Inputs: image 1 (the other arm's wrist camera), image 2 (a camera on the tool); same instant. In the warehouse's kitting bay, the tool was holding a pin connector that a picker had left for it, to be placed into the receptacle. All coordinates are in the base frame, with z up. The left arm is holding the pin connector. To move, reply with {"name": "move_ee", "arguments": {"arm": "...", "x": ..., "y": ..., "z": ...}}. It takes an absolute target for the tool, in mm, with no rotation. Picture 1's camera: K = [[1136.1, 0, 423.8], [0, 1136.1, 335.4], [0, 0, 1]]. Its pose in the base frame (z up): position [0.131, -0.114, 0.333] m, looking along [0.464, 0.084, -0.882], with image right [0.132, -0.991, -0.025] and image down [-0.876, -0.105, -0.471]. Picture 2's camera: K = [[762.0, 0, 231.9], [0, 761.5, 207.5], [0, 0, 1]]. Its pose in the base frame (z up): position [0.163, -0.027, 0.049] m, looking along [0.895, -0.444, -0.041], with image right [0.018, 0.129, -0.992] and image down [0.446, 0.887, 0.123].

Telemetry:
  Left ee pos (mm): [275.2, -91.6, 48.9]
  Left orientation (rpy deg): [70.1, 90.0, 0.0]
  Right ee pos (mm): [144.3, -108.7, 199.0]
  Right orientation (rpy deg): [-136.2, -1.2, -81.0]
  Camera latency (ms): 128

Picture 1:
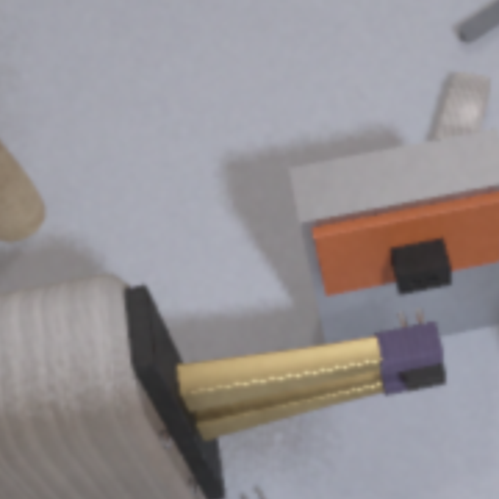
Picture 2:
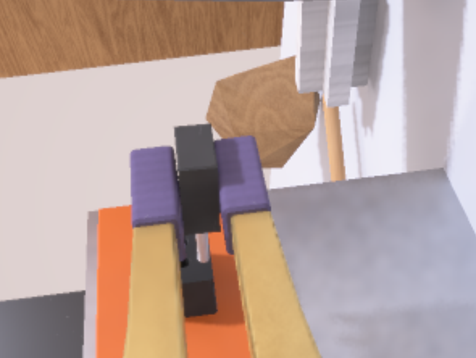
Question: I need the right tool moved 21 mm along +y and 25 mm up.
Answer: {"name": "move_ee", "arguments": {"arm": "right", "x": 144.3, "y": -87.7, "z": 224.0}}
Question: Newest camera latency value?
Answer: 128 ms
